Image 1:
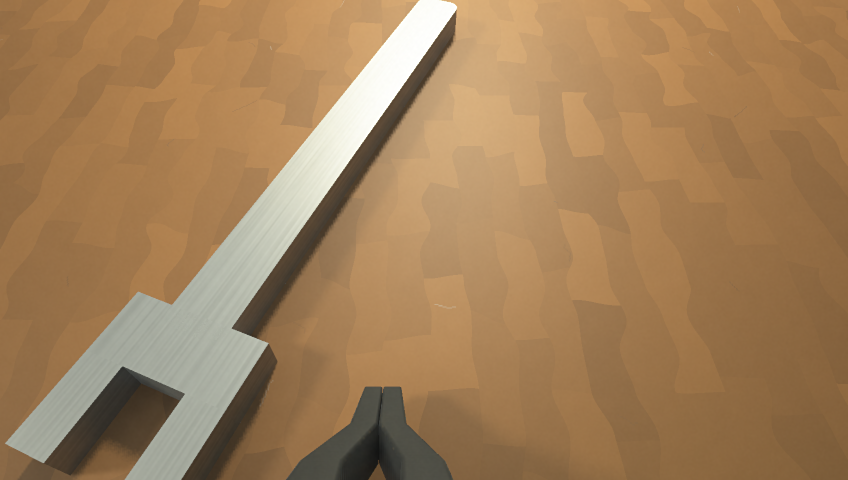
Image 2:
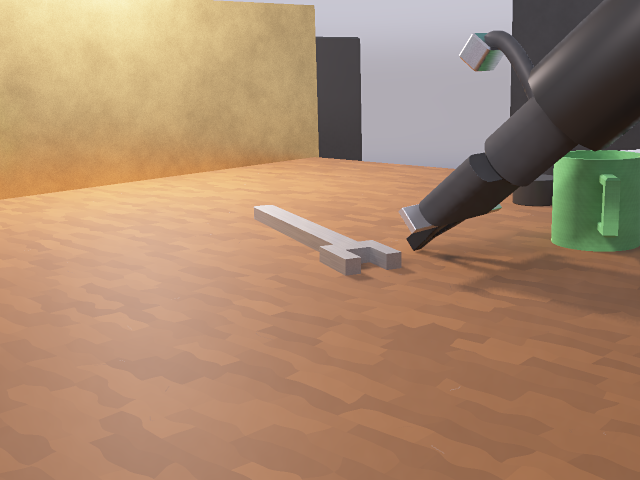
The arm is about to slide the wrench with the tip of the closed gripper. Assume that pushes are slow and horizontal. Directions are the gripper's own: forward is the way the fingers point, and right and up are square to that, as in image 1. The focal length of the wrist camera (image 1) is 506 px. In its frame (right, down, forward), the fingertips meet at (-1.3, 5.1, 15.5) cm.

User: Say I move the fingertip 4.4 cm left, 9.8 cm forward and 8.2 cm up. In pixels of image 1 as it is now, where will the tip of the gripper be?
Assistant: (298, 131)

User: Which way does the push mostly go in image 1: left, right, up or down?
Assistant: up

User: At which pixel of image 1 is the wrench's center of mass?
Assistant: (314, 182)

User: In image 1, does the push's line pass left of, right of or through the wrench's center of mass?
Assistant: Through it

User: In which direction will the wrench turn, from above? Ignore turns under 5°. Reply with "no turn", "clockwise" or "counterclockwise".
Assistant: no turn
